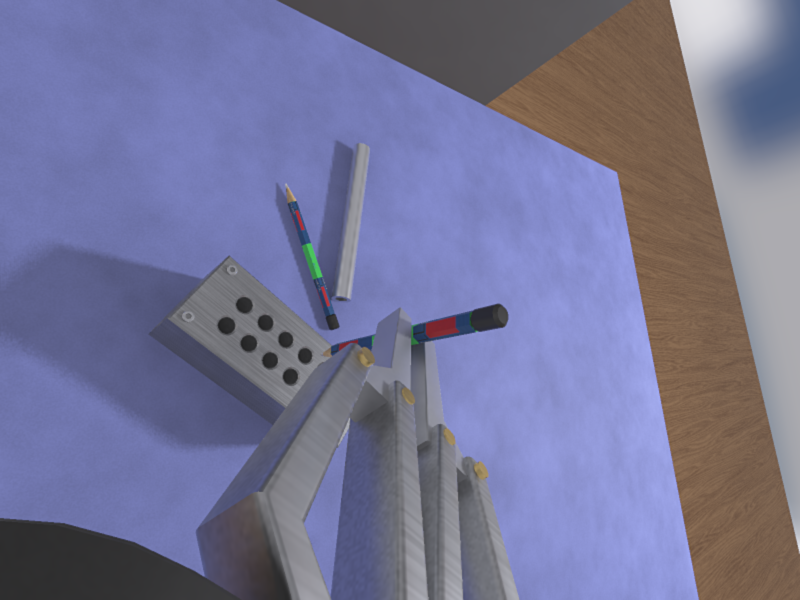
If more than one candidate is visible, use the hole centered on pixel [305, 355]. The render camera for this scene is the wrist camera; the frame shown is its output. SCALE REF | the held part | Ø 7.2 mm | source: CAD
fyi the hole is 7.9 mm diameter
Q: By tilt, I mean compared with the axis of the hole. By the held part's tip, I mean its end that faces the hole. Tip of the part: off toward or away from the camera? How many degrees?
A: Toward, 3.0°

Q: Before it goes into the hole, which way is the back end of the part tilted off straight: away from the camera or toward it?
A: The back end is tilted 3.0° away from the camera.

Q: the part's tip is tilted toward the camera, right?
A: yes

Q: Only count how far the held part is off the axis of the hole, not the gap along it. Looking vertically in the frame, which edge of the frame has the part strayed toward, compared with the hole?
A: The bottom edge

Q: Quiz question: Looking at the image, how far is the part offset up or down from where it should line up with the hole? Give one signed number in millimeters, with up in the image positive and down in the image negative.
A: -1 mm

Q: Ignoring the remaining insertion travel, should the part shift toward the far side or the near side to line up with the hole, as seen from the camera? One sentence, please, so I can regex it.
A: It should shift toward the far side.
